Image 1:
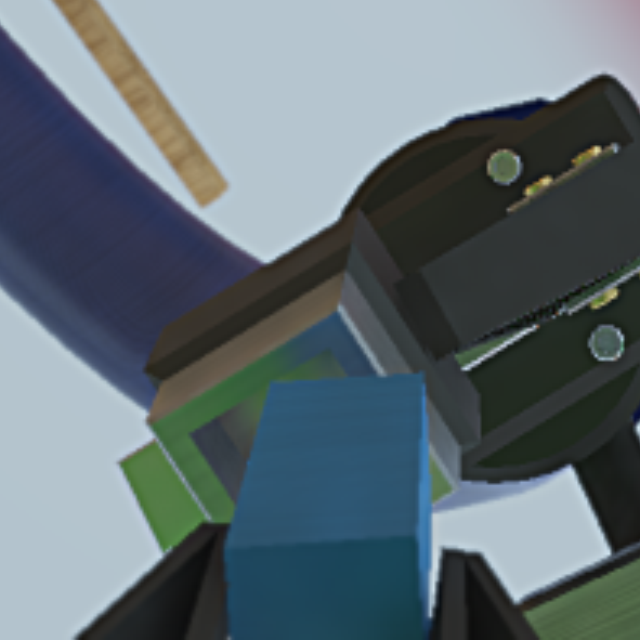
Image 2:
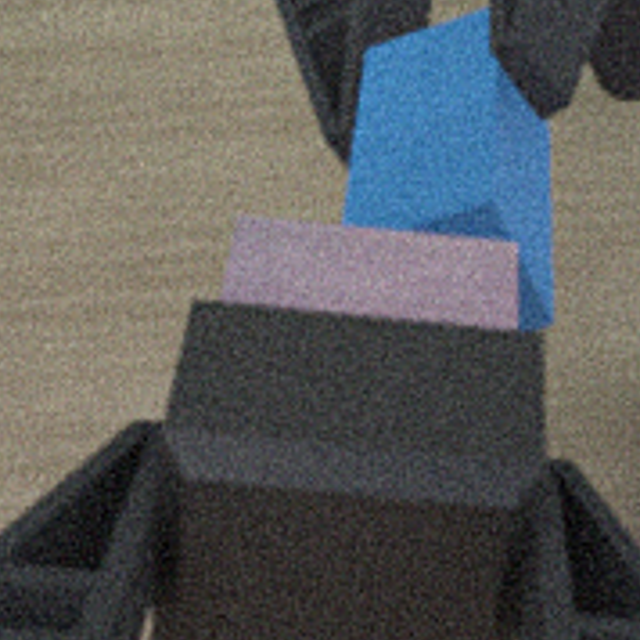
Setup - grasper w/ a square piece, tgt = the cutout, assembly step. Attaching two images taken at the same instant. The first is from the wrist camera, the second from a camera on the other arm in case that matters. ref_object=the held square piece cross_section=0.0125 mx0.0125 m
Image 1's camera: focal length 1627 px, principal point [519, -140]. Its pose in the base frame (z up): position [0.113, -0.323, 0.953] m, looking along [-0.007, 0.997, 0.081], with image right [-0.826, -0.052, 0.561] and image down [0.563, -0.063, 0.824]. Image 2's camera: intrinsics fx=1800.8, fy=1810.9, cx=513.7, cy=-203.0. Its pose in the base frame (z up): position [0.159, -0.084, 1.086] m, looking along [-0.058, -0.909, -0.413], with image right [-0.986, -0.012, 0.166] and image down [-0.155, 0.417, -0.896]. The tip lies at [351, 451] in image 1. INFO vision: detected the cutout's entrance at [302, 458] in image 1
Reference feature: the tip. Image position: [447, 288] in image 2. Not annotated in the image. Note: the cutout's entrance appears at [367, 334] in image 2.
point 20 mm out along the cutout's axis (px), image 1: [278, 576]
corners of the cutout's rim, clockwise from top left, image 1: [188, 434], [328, 347], [415, 482], [276, 568]
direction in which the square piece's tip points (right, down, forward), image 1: [-0.04, -0.07, 1.00]
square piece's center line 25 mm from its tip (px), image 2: [457, 98]
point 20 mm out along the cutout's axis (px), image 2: [385, 166]
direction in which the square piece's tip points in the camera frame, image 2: [0.00, 0.42, -0.91]
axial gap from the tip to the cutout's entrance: 6.3 mm
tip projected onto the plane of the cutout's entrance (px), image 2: [444, 346]
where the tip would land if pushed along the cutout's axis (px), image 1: [356, 419]

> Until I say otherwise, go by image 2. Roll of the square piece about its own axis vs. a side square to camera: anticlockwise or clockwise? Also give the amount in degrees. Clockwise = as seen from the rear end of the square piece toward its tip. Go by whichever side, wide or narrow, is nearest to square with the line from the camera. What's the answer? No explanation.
clockwise, 25.1°

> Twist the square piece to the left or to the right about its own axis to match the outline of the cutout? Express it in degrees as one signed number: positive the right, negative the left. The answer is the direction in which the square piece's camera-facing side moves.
28.7

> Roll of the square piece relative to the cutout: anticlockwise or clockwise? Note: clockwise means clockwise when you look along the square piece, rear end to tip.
clockwise

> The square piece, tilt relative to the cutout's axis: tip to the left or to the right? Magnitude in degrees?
0.0°

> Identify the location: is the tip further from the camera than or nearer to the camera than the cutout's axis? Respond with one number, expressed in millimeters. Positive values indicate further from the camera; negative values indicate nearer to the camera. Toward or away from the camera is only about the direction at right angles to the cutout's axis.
0.6

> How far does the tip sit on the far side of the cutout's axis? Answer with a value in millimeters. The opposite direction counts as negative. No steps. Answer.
0.6

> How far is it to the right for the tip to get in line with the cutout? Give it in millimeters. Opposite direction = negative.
-5.6

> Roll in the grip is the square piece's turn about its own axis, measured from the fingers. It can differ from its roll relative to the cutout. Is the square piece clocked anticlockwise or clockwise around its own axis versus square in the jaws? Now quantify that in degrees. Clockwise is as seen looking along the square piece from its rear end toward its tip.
anticlockwise, 10.6°
